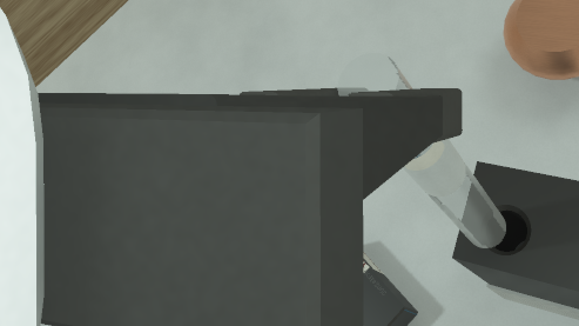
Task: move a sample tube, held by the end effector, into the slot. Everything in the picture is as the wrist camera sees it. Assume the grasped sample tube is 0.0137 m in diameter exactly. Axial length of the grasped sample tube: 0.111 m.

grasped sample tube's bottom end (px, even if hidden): (486, 228)
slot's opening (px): (505, 229)
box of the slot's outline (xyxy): [485, 209, 526, 250]
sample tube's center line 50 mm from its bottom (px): (446, 179)
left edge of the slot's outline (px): (485, 231)
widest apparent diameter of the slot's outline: 42 px
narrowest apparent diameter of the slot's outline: 41 px
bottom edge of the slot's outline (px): (507, 250)
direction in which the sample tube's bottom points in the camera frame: [0.36, 0.46, 0.81]
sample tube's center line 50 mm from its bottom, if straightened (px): (444, 187)
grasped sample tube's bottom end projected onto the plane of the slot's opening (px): (492, 234)

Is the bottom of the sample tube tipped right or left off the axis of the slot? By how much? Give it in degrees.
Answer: left, 1°

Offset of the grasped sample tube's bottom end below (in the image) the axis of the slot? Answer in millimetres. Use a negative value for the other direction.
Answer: 1

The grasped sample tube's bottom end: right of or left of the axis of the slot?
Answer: left

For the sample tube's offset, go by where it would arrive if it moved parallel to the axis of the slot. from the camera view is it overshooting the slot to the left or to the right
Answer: to the left

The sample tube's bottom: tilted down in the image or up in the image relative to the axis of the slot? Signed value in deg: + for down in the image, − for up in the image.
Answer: 3

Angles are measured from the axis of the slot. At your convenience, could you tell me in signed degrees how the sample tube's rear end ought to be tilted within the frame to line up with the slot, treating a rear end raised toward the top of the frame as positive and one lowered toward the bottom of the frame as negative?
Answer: -3°
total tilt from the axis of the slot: 3°
